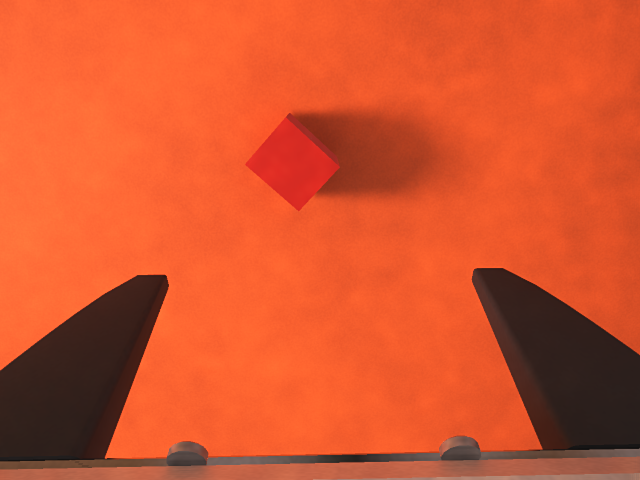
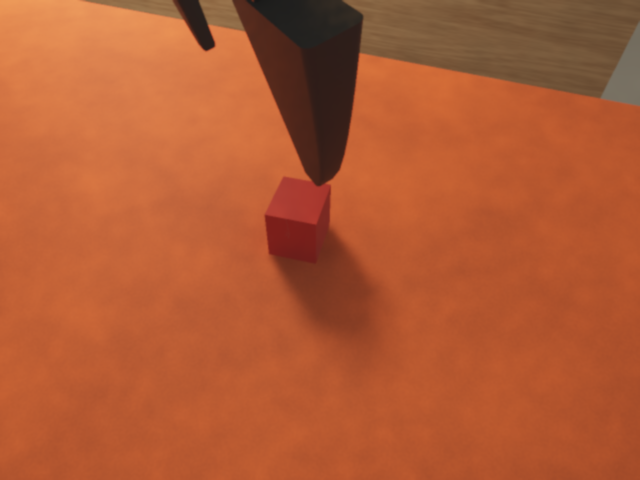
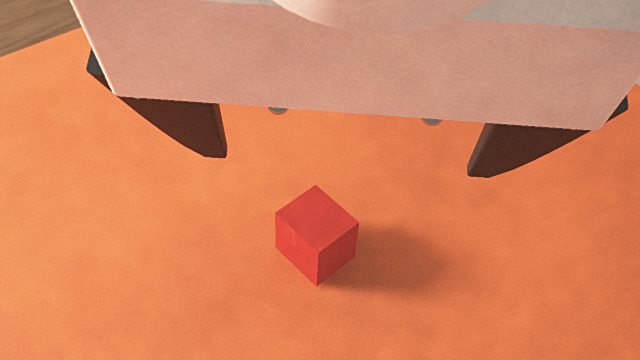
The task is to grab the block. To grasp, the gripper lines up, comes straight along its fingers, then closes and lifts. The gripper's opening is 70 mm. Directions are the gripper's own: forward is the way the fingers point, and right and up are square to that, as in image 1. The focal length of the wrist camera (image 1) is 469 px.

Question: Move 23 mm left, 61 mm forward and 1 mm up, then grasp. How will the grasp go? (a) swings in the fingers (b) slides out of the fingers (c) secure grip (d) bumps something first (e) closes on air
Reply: c

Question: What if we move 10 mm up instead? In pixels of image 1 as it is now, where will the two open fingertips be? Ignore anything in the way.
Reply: (158, 243) and (480, 237)
